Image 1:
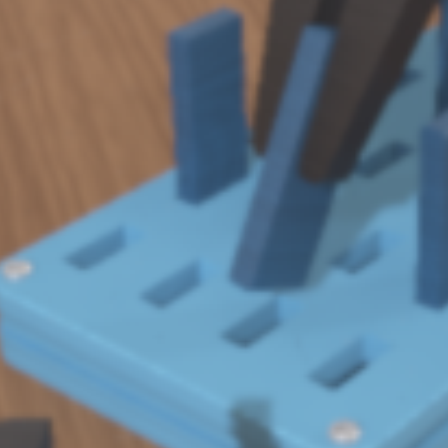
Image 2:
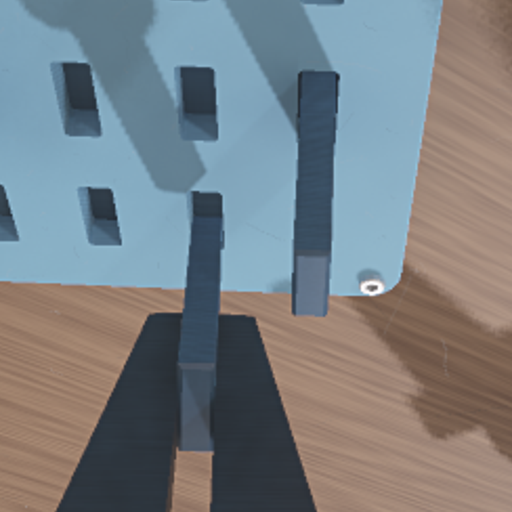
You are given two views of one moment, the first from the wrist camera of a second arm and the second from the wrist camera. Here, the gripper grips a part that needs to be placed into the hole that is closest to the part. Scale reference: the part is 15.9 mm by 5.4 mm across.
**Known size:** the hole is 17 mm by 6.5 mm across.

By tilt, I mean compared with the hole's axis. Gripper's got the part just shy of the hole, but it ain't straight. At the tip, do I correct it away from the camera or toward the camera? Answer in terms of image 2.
Toward
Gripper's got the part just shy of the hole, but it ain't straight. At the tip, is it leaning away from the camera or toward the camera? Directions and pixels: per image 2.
Away
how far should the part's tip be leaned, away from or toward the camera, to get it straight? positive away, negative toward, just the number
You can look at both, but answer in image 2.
-24°
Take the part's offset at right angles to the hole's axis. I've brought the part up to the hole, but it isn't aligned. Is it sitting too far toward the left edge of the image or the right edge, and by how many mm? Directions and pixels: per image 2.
The right edge, 1 mm
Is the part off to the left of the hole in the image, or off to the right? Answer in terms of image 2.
It's off to the right.
